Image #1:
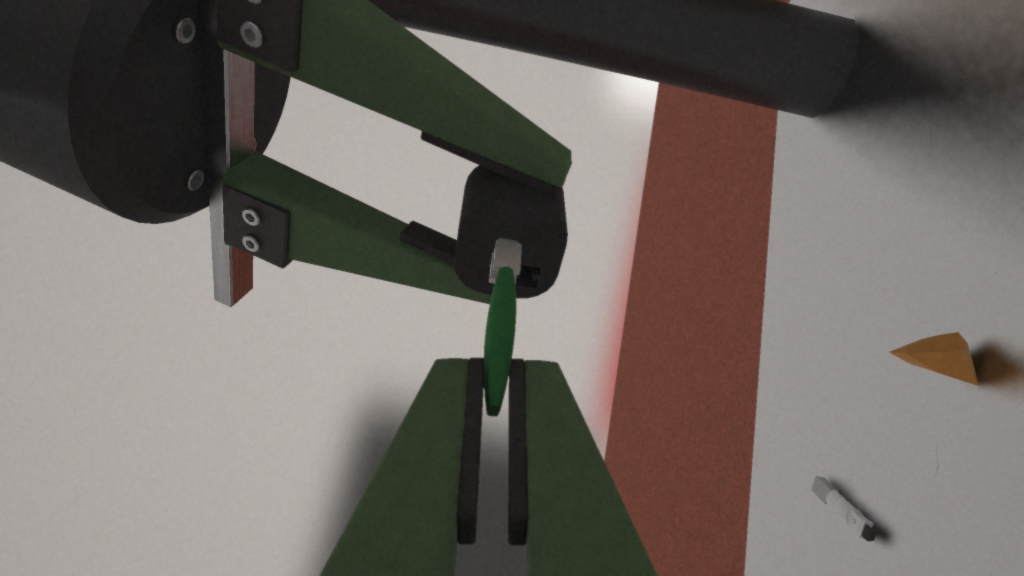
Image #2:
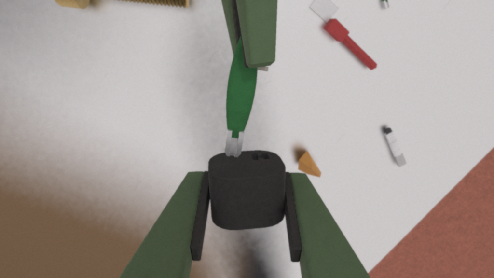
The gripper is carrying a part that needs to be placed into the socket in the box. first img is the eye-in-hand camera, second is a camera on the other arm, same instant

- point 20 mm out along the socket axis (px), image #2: (259, 95)

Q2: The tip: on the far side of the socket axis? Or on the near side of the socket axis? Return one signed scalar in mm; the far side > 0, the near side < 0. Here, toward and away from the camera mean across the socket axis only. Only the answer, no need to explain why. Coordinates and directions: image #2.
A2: -7

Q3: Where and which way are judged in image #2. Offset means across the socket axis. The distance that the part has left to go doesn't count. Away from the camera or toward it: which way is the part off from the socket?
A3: toward
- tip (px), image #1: (506, 245)
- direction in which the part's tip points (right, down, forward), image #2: [-0.14, 0.95, 0.29]
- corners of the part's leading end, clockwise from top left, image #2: (226, 152), (237, 153), (237, 157), (226, 156)
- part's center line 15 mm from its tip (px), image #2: (238, 106)
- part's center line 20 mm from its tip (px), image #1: (500, 328)

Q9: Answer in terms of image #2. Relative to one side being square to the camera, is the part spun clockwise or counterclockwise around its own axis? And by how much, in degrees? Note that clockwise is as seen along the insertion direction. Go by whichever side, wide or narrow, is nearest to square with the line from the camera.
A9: Hard to tell from this view: probably between 6.0 degrees clockwise and 24.0 degrees counterclockwise. A closer look or another angle would help.
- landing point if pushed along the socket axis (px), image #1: (507, 235)
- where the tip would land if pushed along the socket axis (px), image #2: (232, 164)
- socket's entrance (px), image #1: (526, 276)

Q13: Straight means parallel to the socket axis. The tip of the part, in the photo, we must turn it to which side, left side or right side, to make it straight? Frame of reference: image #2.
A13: right
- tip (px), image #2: (232, 154)

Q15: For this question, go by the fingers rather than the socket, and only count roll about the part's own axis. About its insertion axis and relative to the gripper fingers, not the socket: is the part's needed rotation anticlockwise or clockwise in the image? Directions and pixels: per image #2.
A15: anticlockwise

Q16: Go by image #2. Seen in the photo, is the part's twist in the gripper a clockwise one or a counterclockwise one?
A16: It's a clockwise twist.
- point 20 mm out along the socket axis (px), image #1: (526, 345)
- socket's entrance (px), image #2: (260, 156)

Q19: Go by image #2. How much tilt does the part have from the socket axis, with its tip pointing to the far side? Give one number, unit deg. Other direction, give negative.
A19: -0.6

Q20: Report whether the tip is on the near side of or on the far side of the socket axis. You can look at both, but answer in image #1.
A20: near side
